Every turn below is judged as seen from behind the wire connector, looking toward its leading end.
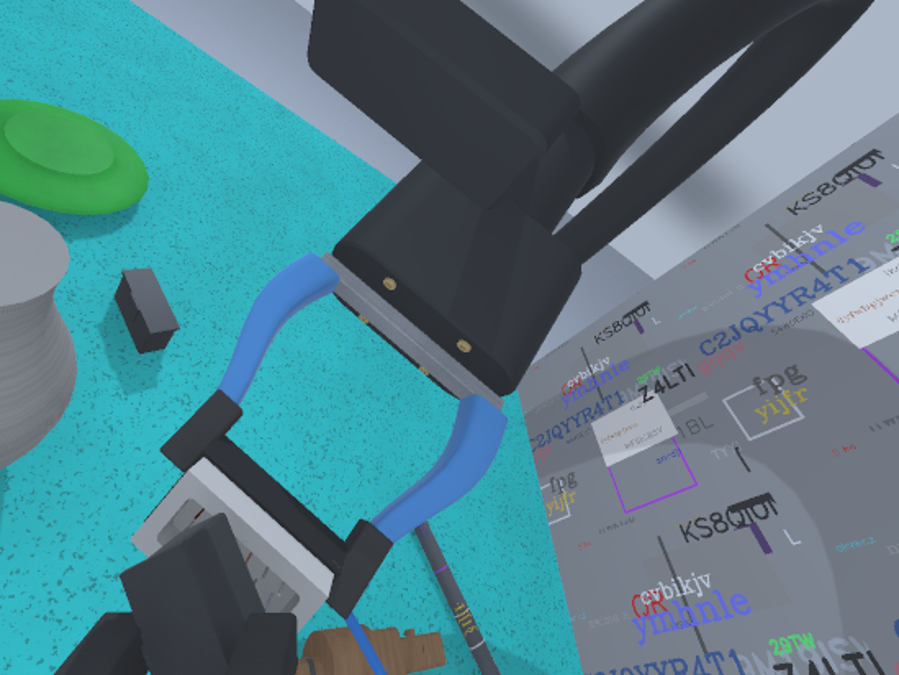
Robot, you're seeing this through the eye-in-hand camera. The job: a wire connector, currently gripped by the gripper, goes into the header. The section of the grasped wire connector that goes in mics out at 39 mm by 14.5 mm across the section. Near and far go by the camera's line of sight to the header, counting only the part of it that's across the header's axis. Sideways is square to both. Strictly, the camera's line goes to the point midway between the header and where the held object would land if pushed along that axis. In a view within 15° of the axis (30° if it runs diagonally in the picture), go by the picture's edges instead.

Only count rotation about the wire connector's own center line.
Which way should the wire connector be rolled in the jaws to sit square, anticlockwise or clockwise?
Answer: Clockwise
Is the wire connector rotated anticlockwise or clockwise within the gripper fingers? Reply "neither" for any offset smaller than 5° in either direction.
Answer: Anticlockwise
